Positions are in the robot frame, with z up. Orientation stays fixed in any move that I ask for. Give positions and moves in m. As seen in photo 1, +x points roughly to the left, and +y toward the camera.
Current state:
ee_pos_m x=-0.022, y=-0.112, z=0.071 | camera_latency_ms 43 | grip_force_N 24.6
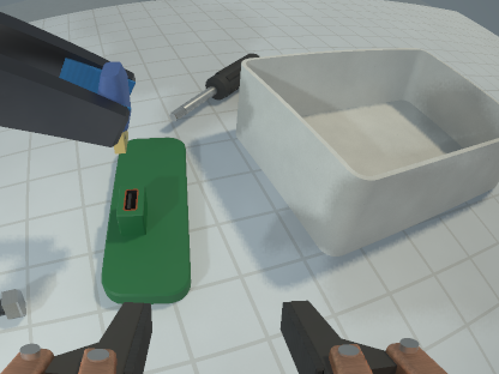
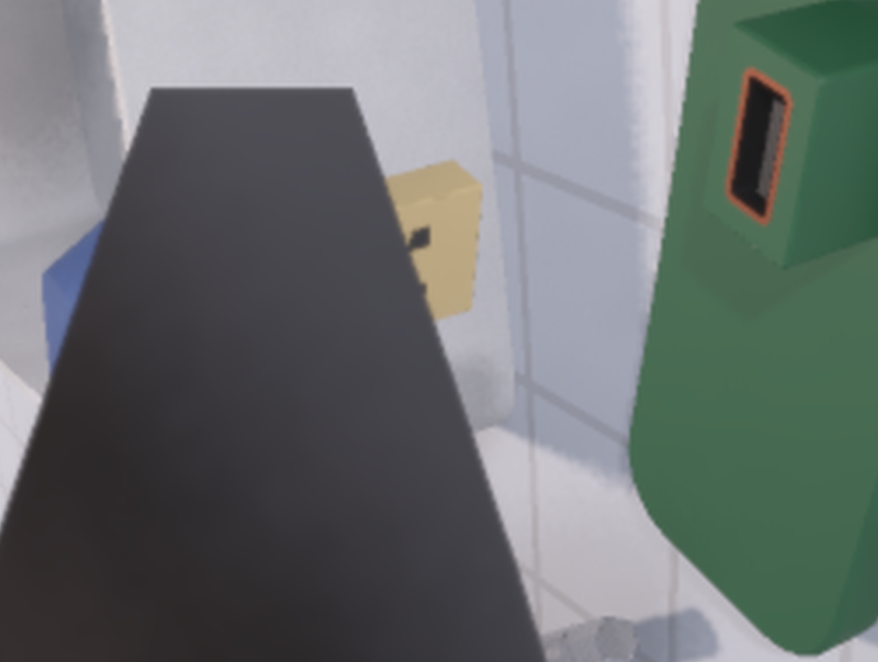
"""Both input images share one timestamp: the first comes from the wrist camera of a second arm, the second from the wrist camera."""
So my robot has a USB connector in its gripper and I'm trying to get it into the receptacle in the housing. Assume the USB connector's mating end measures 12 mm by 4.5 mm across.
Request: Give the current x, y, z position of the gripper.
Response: x=-0.022, y=-0.112, z=0.071
